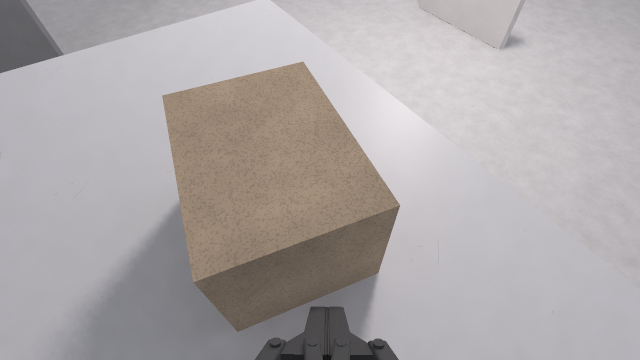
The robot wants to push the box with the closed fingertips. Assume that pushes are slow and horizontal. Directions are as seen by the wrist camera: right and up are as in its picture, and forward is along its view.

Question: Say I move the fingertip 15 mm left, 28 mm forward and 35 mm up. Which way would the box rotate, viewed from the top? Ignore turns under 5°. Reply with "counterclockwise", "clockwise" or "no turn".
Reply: no turn

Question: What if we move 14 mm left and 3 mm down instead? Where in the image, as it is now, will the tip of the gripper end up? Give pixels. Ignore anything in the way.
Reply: (299, 324)

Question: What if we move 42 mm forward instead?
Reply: (325, 290)
